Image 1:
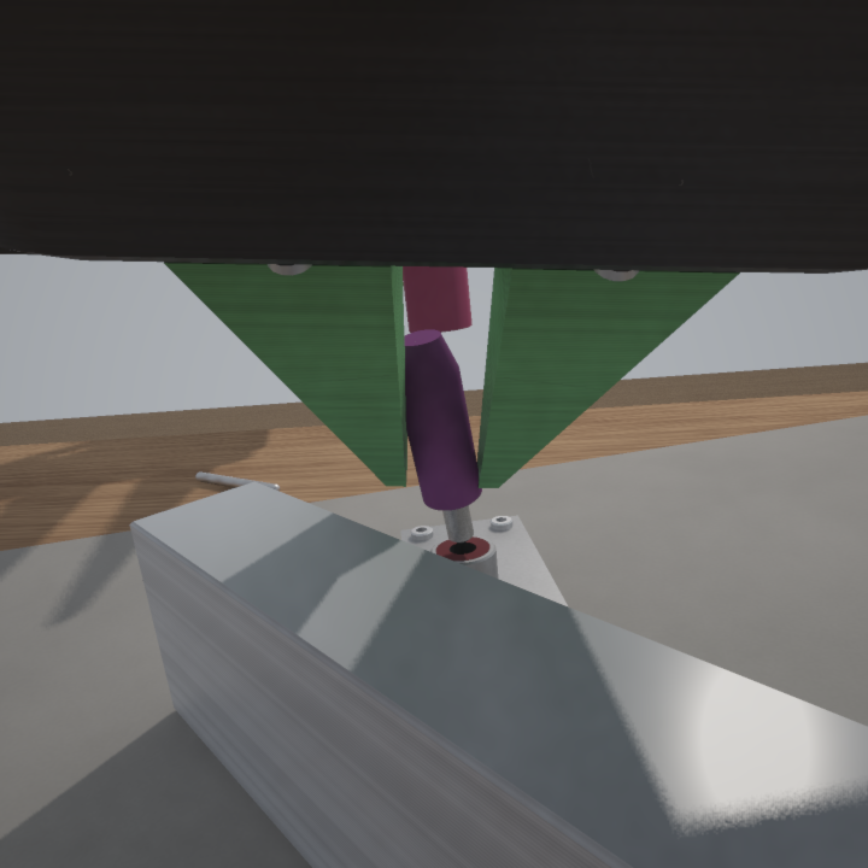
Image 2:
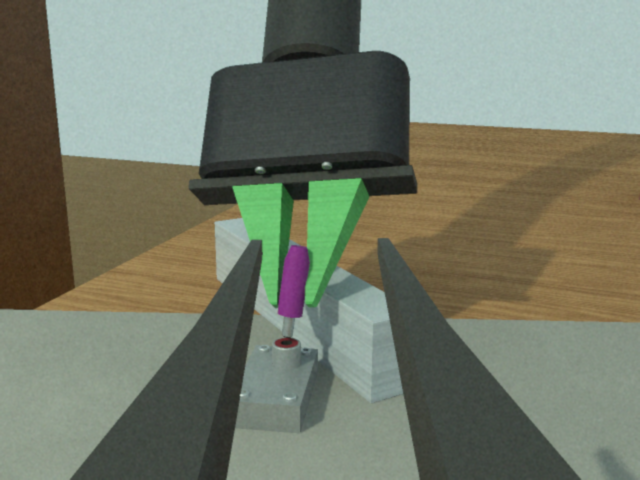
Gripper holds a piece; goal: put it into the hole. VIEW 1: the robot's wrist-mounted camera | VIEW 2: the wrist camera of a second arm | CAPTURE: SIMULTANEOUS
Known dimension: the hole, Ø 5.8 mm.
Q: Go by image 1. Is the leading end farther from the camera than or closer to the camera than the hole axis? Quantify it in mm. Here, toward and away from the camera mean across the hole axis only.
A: 0.7 mm closer
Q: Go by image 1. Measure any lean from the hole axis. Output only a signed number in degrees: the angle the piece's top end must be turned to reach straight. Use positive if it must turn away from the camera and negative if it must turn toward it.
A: 11
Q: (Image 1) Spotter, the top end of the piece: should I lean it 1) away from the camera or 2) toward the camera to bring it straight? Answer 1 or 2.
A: 1
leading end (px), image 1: (461, 537)
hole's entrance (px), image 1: (462, 548)
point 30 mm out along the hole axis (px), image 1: (449, 410)
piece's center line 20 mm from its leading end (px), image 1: (444, 454)
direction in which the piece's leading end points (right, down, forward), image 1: [0.19, 0.87, 0.45]
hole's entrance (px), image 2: (286, 342)
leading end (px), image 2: (286, 336)
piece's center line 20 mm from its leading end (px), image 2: (292, 296)
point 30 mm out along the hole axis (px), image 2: (285, 284)
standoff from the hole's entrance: 2.9 mm
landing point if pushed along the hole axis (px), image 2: (286, 342)
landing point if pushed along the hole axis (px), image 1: (462, 549)
